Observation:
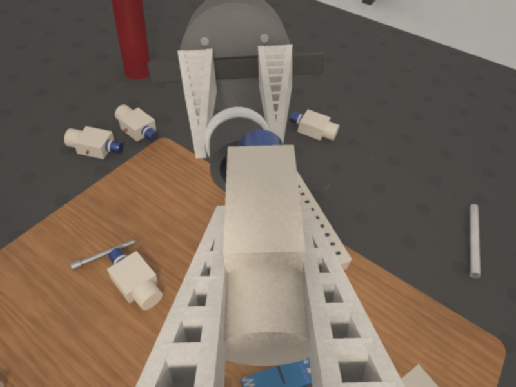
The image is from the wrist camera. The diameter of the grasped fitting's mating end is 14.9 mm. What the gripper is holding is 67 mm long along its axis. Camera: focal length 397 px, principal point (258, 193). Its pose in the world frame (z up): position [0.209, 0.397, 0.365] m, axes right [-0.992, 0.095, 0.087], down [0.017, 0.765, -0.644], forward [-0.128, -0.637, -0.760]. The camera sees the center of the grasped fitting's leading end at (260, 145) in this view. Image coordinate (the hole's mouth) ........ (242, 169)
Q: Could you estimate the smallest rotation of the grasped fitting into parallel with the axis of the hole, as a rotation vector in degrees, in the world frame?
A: [14, -1, 4]

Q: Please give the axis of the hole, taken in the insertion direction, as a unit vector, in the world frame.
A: [0.00, -0.97, -0.25]

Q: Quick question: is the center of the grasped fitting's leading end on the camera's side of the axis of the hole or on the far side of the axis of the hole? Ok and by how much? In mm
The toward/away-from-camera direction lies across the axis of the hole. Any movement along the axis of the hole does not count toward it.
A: camera's side, 9.0 mm

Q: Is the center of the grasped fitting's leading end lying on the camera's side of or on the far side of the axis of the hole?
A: camera's side

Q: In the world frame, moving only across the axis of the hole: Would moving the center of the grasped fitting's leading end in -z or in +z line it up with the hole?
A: -z

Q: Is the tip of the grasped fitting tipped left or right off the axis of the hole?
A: right

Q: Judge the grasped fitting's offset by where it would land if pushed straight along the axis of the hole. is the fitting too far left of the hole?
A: no

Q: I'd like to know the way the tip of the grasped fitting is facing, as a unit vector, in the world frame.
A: [-0.08, -1.00, 0.00]

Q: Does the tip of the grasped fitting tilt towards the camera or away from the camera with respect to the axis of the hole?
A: towards

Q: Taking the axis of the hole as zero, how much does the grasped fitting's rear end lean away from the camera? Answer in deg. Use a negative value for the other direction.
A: +13
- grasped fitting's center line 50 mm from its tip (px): (264, 281)
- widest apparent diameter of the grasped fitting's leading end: 42 px
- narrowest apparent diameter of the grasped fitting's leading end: 31 px
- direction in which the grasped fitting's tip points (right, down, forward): [-0.02, -0.77, 0.64]
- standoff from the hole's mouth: 2.0 mm
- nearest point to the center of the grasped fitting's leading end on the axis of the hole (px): (242, 172)
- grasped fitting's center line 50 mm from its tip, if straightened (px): (286, 249)
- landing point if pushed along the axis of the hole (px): (259, 142)
